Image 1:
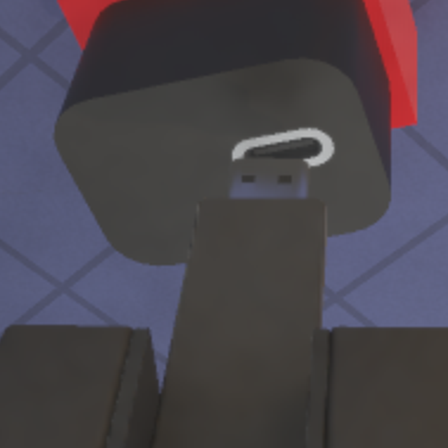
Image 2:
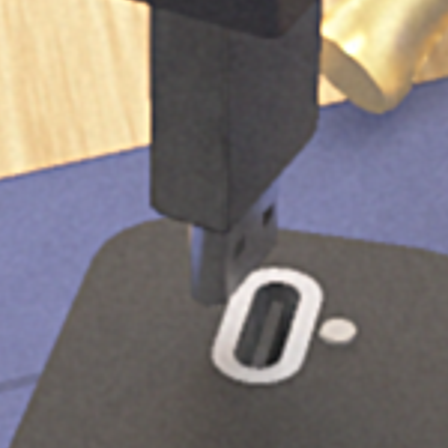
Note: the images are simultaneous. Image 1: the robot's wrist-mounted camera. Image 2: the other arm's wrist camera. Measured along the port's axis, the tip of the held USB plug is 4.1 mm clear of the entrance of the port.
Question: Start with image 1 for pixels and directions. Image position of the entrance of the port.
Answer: [282, 152]

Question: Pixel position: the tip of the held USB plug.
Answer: [270, 165]

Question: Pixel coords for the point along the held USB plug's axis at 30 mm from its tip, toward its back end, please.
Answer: [237, 425]

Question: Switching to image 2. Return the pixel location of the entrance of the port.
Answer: [267, 324]

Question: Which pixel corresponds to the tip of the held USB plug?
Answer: [234, 270]

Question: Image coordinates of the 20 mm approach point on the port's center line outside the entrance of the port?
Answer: [276, 39]

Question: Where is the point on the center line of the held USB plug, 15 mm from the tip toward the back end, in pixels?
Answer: [238, 53]

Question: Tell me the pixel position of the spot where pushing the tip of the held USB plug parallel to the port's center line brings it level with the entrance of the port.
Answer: [232, 324]

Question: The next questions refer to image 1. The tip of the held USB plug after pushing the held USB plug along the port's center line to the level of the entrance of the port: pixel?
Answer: [273, 139]

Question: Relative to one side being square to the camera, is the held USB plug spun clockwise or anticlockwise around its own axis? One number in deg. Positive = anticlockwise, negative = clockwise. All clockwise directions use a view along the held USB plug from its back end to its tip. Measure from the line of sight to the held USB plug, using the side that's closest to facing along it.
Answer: 8

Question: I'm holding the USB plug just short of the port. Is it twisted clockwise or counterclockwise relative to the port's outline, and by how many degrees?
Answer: Clockwise, 15 degrees.

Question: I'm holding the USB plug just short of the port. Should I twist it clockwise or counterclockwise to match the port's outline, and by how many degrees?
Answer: Counterclockwise, 15 degrees.

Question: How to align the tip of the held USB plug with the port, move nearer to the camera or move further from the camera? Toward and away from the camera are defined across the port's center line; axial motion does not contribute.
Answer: further

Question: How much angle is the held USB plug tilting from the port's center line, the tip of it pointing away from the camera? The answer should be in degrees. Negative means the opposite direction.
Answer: 0

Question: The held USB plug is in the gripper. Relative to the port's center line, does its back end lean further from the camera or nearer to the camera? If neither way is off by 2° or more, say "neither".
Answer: neither

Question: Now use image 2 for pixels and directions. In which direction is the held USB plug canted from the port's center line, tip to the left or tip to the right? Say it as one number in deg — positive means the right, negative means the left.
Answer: 0
